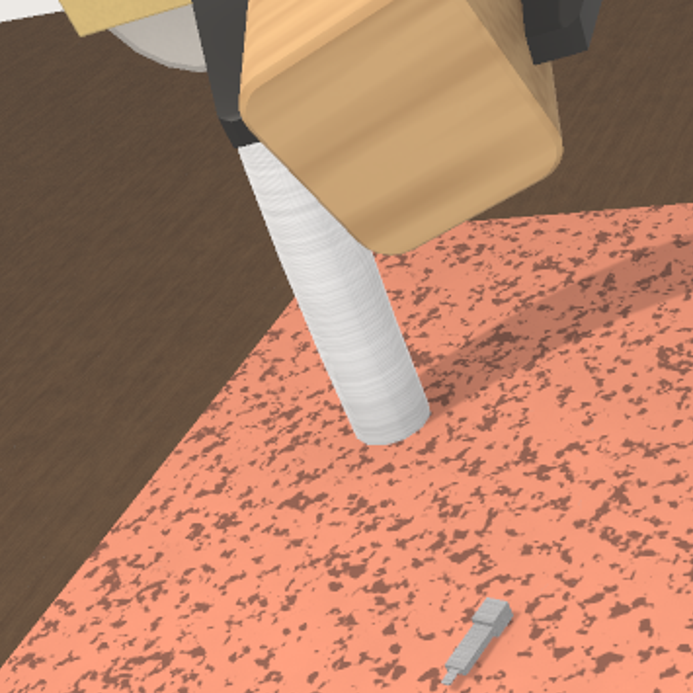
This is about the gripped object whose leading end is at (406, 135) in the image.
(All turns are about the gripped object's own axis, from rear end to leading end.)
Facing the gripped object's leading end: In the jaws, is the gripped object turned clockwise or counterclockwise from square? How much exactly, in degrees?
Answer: counterclockwise, 16°

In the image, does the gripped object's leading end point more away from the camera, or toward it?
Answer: toward

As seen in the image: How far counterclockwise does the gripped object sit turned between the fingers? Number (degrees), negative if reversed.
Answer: 16
